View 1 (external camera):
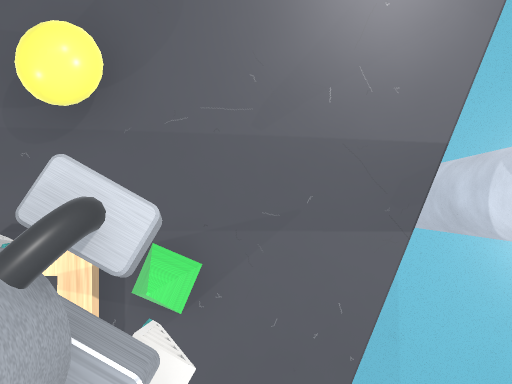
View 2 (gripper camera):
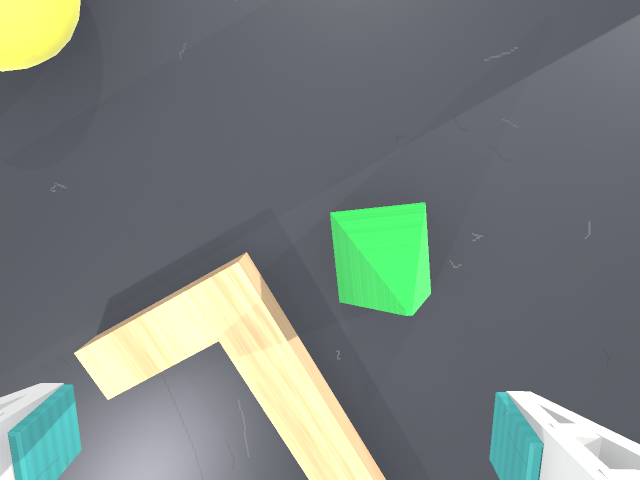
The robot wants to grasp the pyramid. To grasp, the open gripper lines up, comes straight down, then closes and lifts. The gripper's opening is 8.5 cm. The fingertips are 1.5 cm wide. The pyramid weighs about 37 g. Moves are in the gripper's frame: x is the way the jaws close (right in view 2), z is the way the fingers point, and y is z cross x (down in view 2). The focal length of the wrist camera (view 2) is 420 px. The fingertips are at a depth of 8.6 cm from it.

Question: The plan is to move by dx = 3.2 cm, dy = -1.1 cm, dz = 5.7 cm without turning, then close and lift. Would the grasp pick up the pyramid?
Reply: Yes

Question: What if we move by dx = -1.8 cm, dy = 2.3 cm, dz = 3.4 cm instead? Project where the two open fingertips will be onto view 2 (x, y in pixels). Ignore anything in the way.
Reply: (95, 415) and (379, 421)

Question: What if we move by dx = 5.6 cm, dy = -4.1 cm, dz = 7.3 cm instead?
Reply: (342, 191) and (586, 191)

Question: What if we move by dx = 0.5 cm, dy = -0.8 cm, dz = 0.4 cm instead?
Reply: (108, 372) and (509, 378)

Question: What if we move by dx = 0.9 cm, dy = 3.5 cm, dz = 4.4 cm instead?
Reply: (197, 430) and (459, 435)

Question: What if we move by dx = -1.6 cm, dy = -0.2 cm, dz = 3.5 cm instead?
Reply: (95, 333) and (389, 338)
